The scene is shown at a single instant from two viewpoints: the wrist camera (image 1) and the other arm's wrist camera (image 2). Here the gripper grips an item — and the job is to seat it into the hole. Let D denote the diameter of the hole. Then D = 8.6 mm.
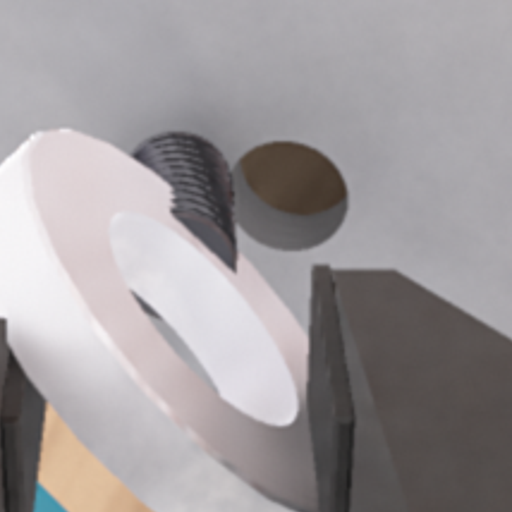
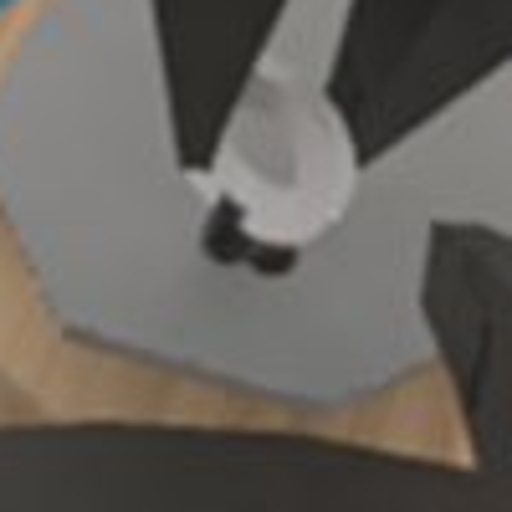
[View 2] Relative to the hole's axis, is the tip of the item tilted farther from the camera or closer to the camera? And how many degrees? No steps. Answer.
6° closer
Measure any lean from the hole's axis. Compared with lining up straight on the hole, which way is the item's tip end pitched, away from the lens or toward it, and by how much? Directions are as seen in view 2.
Toward the lens, 6°
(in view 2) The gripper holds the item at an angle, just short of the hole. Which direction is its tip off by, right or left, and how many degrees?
Left, 11 degrees
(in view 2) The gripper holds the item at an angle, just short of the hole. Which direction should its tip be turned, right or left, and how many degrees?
Right, 11 degrees
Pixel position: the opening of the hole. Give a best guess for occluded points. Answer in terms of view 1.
[287, 197]
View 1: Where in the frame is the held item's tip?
[176, 181]
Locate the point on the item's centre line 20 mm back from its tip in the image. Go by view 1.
[176, 317]
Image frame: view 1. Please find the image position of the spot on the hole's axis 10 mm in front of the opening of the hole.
[263, 267]
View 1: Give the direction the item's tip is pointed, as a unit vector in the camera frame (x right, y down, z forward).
[0.00, -0.51, 0.86]
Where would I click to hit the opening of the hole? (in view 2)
[271, 254]
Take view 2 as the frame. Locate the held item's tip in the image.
[223, 247]
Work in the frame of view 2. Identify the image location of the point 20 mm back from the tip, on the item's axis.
[255, 162]
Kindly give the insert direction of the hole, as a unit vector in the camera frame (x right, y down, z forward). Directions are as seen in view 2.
[0.05, 0.52, 0.85]
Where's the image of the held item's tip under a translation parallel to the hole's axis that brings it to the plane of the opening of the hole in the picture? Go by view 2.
[223, 252]
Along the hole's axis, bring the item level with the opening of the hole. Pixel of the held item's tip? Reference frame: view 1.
[180, 172]
